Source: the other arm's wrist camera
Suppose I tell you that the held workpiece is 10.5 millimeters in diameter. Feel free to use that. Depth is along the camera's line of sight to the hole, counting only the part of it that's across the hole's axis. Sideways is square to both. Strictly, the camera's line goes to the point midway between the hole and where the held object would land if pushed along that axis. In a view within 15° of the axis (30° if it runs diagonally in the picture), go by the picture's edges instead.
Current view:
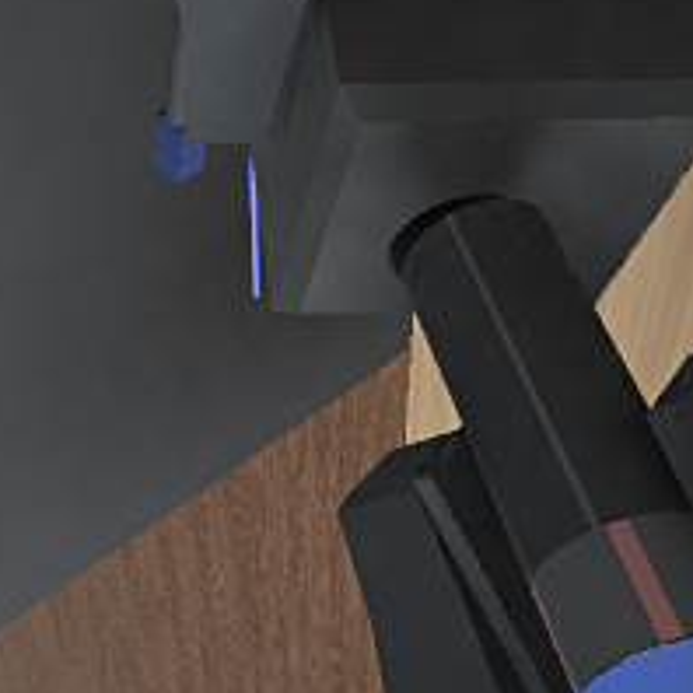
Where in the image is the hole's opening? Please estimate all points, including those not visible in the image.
[460, 245]

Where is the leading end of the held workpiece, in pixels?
[472, 251]

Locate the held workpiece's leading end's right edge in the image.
[543, 222]

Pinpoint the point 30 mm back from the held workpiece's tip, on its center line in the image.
[643, 608]

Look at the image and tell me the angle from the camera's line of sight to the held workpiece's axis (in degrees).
51 degrees

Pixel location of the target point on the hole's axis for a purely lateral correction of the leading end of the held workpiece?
[475, 307]

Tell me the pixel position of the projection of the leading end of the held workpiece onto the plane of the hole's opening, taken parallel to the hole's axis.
[456, 187]

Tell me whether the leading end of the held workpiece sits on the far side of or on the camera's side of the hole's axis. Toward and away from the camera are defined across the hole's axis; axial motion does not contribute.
Camera's side

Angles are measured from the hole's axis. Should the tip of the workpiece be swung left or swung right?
It should be swung right.

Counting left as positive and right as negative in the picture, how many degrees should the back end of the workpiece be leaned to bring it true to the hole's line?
8°

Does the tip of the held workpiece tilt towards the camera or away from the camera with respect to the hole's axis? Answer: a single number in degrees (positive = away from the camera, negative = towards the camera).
3
